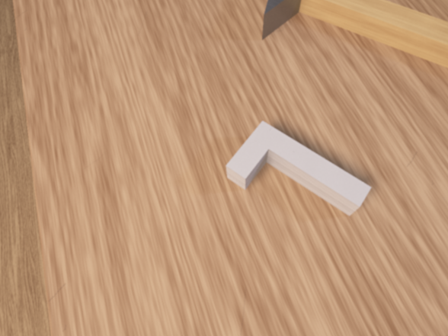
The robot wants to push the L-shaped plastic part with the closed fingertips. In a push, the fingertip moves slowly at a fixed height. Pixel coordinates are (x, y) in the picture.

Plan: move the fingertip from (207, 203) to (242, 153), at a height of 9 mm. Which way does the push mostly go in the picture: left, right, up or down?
up

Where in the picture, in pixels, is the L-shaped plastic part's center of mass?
(291, 166)

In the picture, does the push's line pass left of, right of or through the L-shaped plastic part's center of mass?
Left of it

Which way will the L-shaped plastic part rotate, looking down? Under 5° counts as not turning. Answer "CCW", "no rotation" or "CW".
CW
